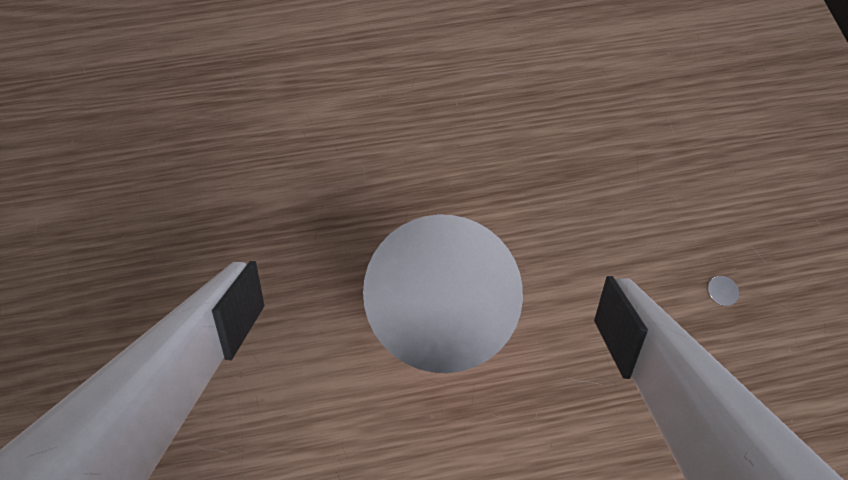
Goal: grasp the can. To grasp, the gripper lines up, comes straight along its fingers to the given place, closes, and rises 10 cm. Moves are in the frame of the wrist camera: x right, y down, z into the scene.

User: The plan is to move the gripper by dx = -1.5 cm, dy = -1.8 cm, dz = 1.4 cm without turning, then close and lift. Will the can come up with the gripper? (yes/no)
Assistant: yes

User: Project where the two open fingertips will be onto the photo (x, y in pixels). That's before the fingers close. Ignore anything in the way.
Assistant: (234, 230) and (539, 242)

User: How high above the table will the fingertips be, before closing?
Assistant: 12.8 cm
